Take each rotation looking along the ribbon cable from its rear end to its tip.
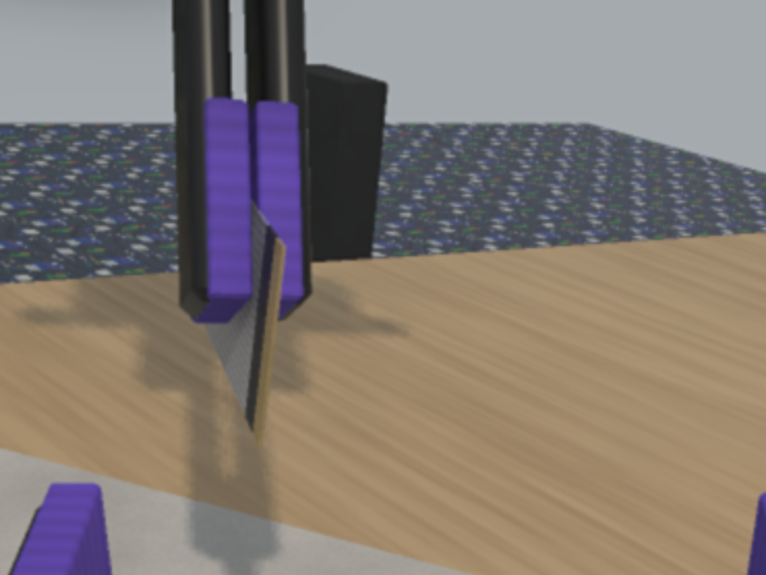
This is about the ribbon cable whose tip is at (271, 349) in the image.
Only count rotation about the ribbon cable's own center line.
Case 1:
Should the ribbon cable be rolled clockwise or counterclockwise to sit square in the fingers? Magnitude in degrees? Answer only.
Clockwise, 3°

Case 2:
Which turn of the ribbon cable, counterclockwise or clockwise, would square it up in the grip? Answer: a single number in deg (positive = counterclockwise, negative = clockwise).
-3
